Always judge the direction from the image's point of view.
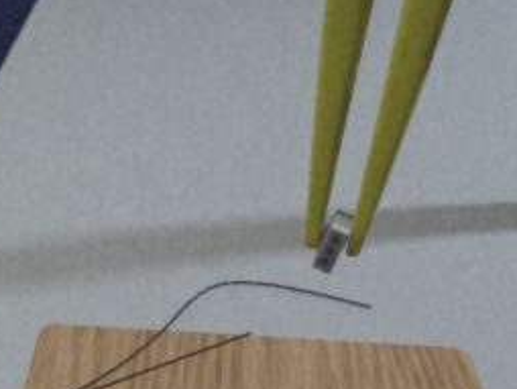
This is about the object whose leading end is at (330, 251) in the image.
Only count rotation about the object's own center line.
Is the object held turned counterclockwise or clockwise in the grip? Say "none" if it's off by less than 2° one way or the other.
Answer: clockwise
